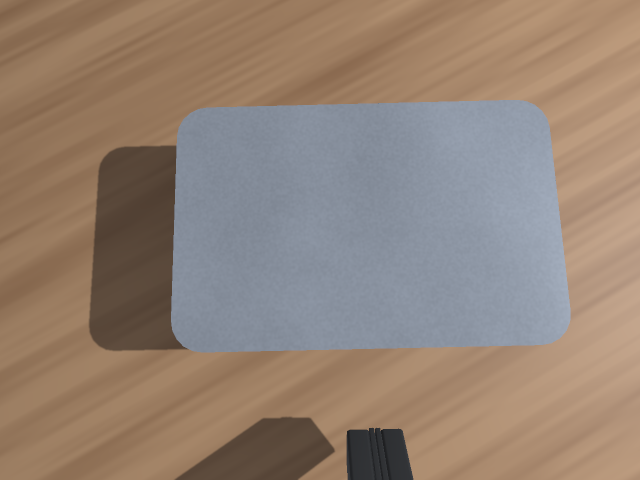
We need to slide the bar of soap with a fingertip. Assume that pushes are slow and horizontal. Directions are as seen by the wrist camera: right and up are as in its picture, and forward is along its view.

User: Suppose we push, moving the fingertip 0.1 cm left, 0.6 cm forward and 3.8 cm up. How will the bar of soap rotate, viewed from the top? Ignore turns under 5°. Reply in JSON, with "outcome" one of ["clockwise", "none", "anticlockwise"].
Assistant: {"outcome": "none"}
